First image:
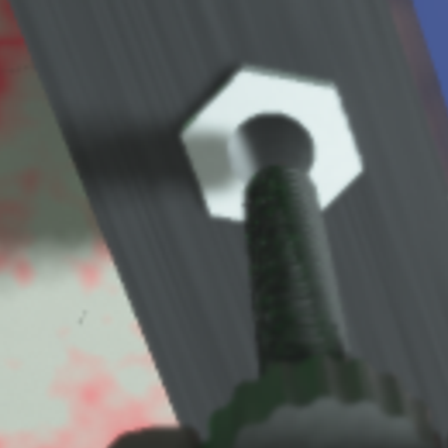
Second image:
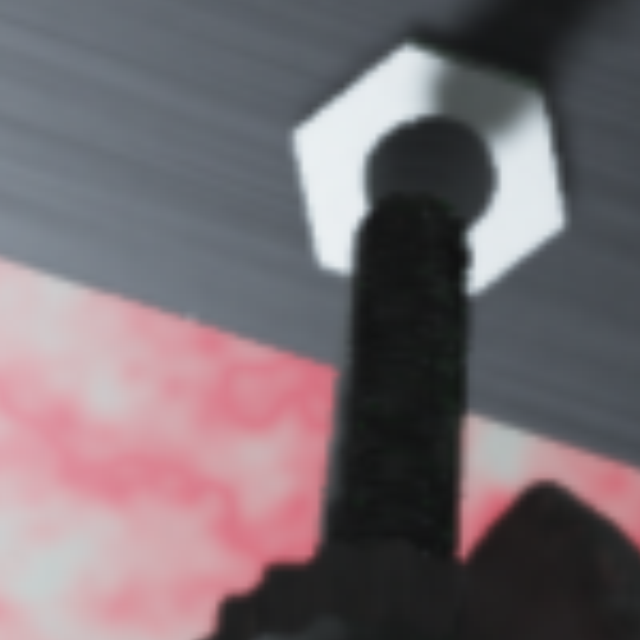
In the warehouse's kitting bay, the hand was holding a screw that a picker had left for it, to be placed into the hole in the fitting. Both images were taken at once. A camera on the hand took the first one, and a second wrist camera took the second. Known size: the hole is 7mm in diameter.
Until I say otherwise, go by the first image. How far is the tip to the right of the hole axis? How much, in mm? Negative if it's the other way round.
+1
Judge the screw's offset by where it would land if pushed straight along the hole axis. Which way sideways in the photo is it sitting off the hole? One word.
right
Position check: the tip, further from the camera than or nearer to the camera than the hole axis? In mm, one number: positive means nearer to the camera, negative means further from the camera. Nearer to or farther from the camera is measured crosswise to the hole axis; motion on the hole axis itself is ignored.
-1
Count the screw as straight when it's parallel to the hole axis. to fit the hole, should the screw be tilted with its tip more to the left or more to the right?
right
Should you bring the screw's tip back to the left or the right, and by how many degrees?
The right, 5°
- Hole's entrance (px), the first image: (271, 152)
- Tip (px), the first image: (280, 198)
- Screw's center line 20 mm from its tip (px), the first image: (298, 323)
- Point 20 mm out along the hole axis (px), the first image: (264, 268)
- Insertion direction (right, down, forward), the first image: [0.00, -0.35, 0.94]
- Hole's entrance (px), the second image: (429, 179)
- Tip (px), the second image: (412, 241)
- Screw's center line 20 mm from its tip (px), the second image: (394, 460)
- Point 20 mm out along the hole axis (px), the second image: (436, 351)
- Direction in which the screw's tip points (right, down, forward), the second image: [0.05, -0.41, 0.91]
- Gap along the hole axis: 7 mm
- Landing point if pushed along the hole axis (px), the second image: (410, 184)
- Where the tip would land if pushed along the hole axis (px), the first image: (281, 159)
